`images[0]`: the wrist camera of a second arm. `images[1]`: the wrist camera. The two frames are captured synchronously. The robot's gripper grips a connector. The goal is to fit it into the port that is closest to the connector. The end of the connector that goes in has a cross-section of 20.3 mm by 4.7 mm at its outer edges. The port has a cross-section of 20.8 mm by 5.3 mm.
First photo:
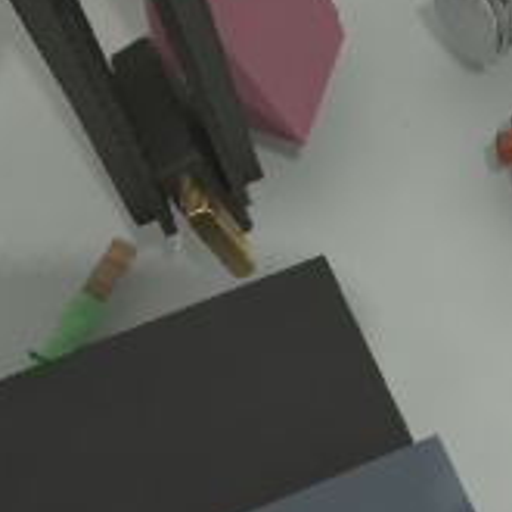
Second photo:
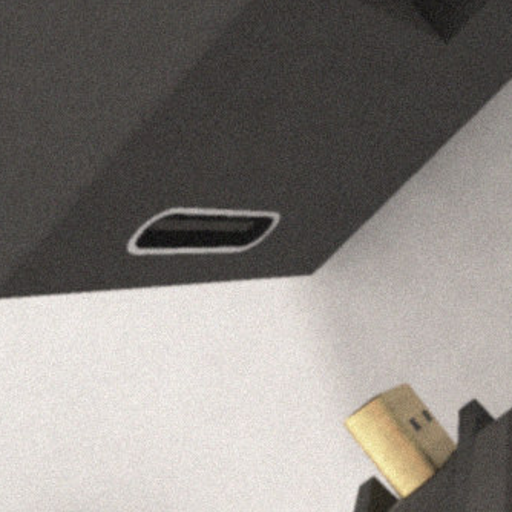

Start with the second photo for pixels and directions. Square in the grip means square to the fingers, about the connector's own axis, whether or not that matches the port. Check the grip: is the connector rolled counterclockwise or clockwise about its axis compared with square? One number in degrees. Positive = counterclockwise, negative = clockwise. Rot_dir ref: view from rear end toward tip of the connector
-11
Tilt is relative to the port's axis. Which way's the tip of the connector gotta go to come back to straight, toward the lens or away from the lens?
Away
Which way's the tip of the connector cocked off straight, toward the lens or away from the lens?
Toward
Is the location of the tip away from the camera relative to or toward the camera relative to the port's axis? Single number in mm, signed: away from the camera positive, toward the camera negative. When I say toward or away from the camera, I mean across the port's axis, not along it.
2.8
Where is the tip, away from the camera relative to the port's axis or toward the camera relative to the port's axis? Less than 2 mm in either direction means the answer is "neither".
away
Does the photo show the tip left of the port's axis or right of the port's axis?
right
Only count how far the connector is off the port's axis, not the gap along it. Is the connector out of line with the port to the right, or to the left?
right
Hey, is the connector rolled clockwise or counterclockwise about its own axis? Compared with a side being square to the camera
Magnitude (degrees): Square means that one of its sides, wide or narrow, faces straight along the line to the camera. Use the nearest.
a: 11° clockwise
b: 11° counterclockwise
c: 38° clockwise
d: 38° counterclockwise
b
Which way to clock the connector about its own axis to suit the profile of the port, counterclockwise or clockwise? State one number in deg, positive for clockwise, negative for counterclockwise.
-16
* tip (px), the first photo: (223, 246)
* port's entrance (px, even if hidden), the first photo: (281, 348)
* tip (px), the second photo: (377, 400)
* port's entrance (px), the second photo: (210, 231)
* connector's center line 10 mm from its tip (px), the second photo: (437, 477)
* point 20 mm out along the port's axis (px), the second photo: (322, 381)
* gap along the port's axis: 24.5 mm
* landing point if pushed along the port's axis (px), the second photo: (241, 222)
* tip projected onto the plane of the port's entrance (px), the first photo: (276, 363)
